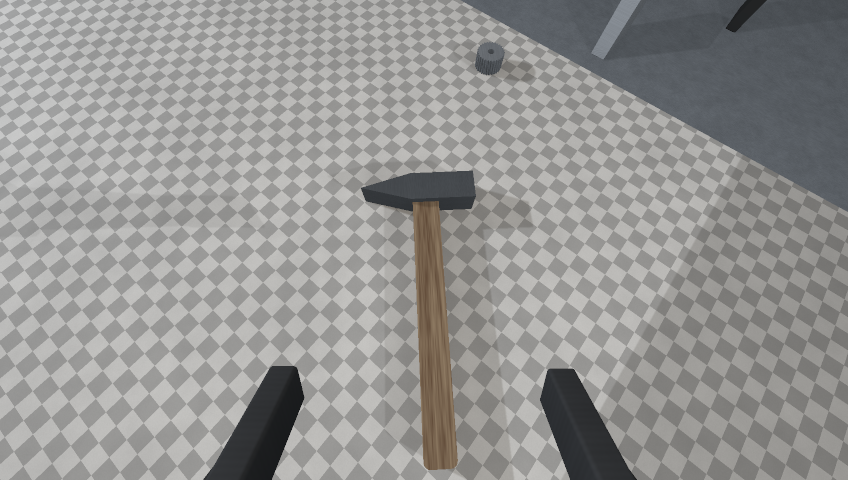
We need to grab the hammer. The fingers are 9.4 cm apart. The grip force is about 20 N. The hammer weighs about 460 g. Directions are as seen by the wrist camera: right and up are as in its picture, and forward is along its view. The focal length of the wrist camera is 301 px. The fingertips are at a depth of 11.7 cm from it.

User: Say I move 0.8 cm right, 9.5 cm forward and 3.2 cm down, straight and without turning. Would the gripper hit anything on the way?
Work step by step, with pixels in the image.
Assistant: Path of the gripper's tip: [422, 383] to [434, 364]
Height above the table: 13.1 cm to 3.1 cm
Nothing is in the way.
Answer: No.
